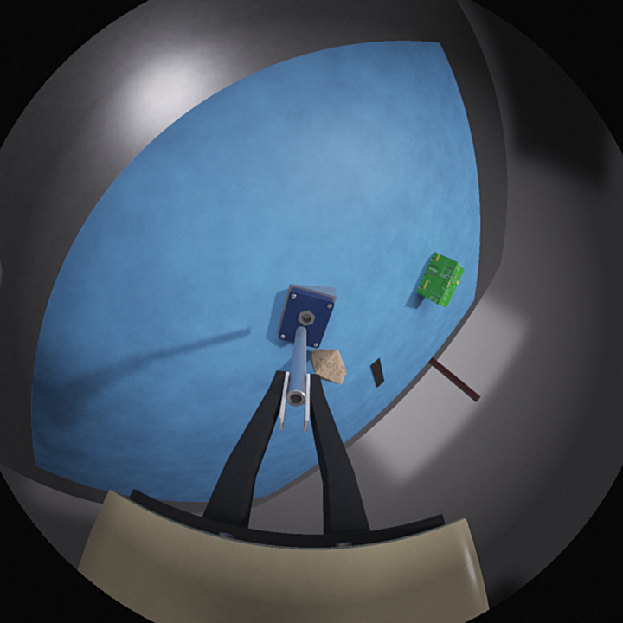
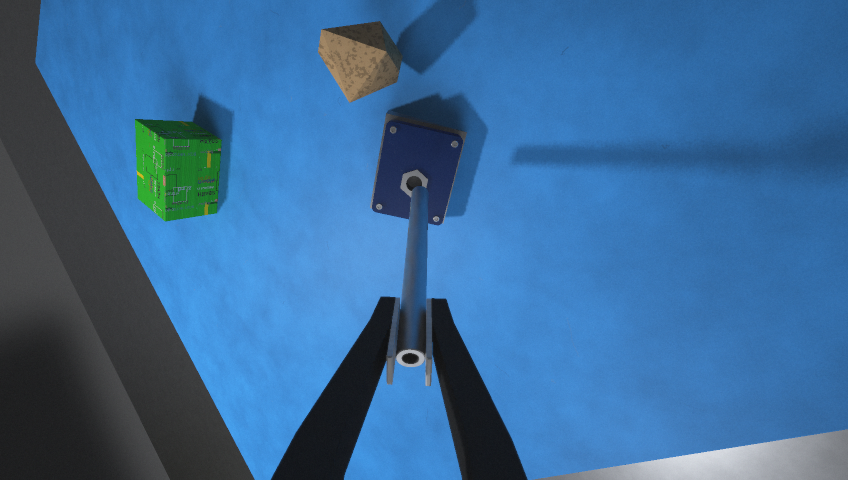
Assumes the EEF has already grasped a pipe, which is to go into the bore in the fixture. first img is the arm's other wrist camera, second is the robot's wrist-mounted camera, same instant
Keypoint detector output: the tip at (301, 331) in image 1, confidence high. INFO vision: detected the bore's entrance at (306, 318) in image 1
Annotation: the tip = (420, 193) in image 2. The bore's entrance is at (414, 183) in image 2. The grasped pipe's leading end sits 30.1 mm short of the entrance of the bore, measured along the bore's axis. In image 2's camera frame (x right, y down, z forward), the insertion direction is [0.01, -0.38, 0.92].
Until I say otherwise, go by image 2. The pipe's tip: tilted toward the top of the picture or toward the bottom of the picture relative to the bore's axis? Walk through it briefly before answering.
Tip at (420, 193)
50 mm back along its center line: (417, 237)
If it were straight, that would be at (418, 218)
The difference has a component of 19.8 px toward the bottom of the picture
At about 1.77 px/mm, that's 19.8 / 1.77 = 11.2 mm
Its back end leans asin(11.2 / 50) = 13° that way, so its tip points toward the top of the picture
Answer: Up
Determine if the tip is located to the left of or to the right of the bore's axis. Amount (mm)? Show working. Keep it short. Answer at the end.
Tip at (420, 193), bore at (414, 183)
Gap along the axis ≈ 30.1 mm
Pushed straight in, it lands at (420, 182)
Its miss has a component of 6.6 px to the right
Scale that way ≈ 1.38 px/mm
Offset = 6.6 / 1.38 = 4.8 mm
Answer: Right, 4.8 mm
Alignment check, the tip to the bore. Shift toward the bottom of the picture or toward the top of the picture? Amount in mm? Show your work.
Tip at (420, 193), bore at (414, 183)
Gap along the axis ≈ 30.1 mm
Pushed straight in, it lands at (420, 182)
Its miss has a component of 1.4 px toward the top of the picture
Scale that way ≈ 1.35 px/mm
Offset = 1.4 / 1.35 = 1.0 mm
Answer: Down, 1.0 mm
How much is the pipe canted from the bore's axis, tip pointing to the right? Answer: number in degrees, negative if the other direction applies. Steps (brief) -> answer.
Tip at (420, 193)
50 mm back along its center line: (417, 237)
If it were straight, that would be at (418, 218)
The difference has a component of 1.0 px to the left
At about 1.89 px/mm, that's 1.0 / 1.89 = 0.5 mm
Its back end leans asin(0.5 / 50) = 1° that way, so its tip points to the right
Answer: +1
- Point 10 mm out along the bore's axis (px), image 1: (306, 322)
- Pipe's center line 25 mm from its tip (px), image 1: (300, 338)
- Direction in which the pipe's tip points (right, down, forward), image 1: [-0.01, -0.19, 0.98]
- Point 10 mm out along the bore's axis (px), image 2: (413, 187)
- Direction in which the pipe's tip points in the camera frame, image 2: [0.02, -0.58, 0.81]
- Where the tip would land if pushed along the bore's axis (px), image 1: (302, 318)
